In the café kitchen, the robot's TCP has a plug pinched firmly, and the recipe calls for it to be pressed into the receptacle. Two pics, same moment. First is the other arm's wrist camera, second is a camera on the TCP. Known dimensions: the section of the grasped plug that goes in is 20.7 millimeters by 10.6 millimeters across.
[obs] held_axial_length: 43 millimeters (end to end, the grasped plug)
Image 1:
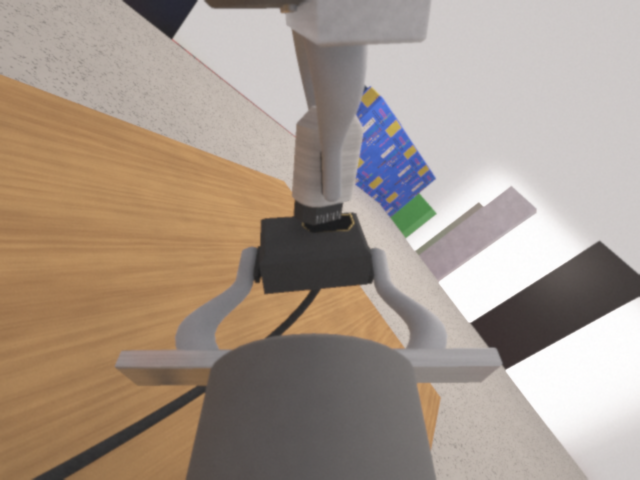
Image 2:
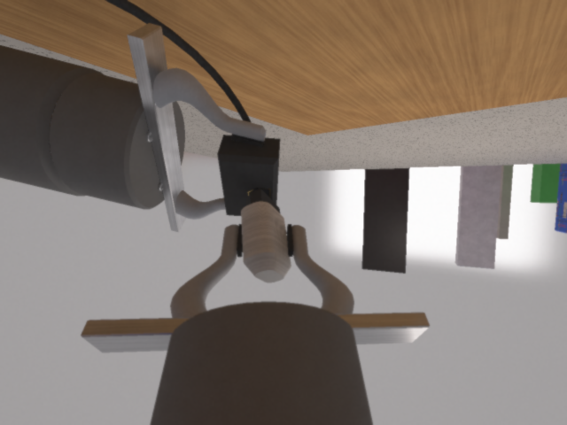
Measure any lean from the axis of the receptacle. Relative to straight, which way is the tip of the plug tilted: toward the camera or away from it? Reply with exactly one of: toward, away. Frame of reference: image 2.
toward

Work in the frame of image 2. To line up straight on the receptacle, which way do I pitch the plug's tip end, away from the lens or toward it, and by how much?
Away from the lens, 6°

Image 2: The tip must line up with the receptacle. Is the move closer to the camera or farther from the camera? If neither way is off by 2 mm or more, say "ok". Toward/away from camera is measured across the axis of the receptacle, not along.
farther

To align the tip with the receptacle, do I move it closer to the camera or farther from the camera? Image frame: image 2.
farther

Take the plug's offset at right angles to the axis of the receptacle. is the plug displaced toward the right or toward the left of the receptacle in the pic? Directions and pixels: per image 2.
toward the right

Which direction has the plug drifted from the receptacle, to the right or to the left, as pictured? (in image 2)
It has drifted to the right.

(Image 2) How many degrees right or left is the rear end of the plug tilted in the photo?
10° right.

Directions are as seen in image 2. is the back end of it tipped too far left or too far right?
right

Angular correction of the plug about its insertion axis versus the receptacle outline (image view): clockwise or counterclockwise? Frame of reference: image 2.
clockwise

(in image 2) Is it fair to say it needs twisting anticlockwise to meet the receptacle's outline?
No
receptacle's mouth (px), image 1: (328, 223)
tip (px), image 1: (320, 217)
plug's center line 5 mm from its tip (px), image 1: (321, 206)
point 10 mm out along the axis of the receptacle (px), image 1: (328, 203)
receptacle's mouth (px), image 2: (259, 202)
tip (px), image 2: (262, 201)
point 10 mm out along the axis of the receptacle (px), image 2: (257, 216)
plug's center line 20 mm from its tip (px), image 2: (265, 233)
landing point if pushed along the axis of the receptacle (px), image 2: (262, 198)
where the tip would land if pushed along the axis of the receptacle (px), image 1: (320, 221)

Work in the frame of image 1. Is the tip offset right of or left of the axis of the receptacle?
left

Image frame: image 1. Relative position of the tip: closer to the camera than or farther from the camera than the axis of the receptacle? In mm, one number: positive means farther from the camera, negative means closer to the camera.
1.2

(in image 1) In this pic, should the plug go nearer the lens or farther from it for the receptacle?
Nearer
